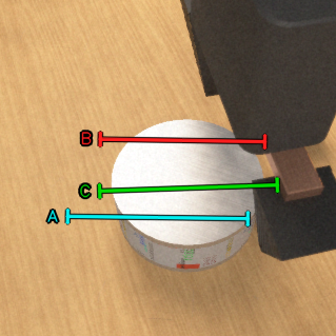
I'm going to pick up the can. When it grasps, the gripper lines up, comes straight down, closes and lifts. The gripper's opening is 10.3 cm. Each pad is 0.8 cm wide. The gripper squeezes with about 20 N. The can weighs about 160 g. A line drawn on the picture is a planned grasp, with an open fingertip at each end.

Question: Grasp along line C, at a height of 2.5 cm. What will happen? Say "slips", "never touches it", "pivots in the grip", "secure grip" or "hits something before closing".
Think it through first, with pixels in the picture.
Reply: Open fingertips: [99, 191] and [277, 185]
Way in: clear.
The fingers overlap it by 1.0 cm from their tips.
Width at the pads: 8.4 cm
Once gripped, the pads press on it head-on.
Weight: about 160 g
Center of mass: [187, 194], 0.1 cm horizontally from the middle of where it's gripped
The pads can hold that.
Answer: secure grip
